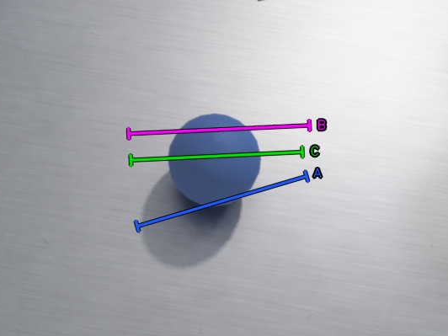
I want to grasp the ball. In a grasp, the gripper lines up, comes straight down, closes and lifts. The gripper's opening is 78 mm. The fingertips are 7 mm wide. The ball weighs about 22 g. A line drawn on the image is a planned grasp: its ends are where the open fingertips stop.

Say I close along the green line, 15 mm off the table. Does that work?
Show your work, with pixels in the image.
Open fingertips: (130, 160) and (302, 151)
Way in: clear.
The fingers overlap it by 26 mm from their tips.
Width at the pads: 40 mm
Once gripped, the pads press on it about 10° from head-on.
Weight: about 22 g
Center of mass: (214, 159), 5 mm horizontally from the middle of where it's gripped
The pads can hold that.
Answer: Yes
